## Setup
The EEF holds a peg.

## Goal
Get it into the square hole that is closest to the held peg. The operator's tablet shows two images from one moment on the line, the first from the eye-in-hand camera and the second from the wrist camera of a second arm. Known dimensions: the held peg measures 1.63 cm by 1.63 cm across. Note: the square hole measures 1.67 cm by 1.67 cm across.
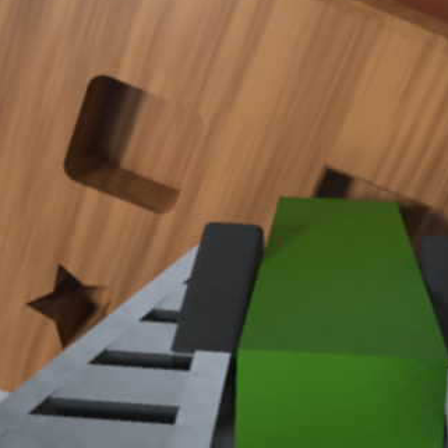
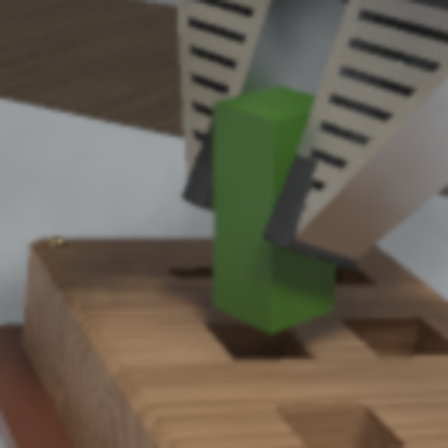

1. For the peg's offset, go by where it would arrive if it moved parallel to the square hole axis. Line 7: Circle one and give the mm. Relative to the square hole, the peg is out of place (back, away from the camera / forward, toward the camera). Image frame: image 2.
Forward, toward the camera, 3.1 mm
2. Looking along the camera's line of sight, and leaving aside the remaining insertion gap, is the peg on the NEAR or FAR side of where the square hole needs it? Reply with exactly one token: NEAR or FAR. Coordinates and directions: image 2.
NEAR
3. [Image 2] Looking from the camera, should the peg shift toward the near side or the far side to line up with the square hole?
Far side
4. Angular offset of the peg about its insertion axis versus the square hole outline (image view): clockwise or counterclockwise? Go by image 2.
counterclockwise
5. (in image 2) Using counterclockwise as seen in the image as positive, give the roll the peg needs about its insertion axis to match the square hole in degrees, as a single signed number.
-20
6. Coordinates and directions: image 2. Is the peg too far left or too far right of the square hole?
right
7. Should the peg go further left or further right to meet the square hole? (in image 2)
left
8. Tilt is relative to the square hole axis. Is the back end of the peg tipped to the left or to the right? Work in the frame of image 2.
left
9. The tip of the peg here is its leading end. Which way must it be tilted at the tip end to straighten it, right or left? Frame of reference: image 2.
left
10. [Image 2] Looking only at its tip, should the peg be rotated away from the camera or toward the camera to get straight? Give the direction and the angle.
Toward the camera, 4°
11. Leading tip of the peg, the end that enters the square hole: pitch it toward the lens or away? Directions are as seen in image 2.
Toward the lens
